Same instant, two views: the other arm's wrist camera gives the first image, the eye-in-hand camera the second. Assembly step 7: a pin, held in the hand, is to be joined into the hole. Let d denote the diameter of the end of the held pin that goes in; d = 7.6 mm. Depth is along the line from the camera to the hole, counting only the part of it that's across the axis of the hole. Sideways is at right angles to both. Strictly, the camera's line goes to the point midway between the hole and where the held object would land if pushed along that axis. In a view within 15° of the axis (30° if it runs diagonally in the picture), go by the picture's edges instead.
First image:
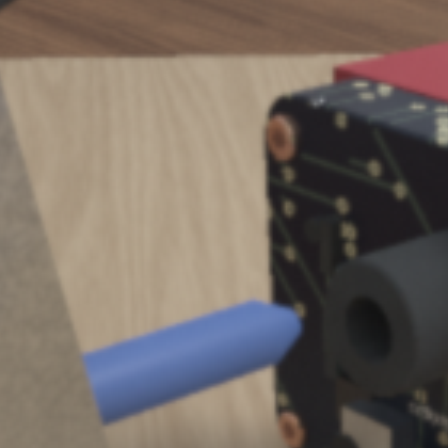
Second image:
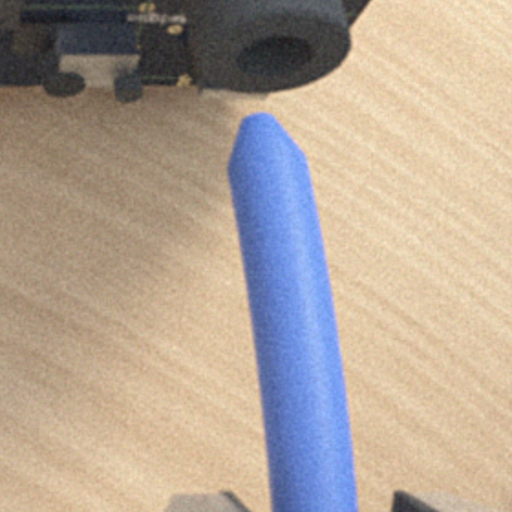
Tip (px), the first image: (291, 323)
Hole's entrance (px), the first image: (368, 330)
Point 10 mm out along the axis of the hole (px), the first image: (304, 353)
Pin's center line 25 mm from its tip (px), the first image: (112, 384)
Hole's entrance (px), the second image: (274, 57)
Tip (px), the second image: (257, 120)
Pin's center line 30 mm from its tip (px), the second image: (308, 443)
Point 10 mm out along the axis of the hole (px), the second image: (295, 146)
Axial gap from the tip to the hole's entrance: 8.3 mm
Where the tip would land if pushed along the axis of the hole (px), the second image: (240, 45)
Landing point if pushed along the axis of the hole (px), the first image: (343, 305)

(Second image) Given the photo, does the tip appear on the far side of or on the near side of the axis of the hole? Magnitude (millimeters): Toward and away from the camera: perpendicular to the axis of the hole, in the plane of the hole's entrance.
Near side, 3.5 mm

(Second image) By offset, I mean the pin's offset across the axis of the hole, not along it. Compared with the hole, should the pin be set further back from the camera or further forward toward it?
Further back

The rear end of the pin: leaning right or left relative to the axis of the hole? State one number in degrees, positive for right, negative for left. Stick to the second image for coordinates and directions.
0

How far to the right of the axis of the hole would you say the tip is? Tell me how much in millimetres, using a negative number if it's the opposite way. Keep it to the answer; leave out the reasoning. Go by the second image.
-3.1

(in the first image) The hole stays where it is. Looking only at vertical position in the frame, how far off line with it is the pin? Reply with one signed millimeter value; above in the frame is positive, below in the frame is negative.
+3.6 mm

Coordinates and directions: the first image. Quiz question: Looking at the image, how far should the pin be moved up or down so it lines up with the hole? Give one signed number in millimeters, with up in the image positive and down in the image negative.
-3.6 mm

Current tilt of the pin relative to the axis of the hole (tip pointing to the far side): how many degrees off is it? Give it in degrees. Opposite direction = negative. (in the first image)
0
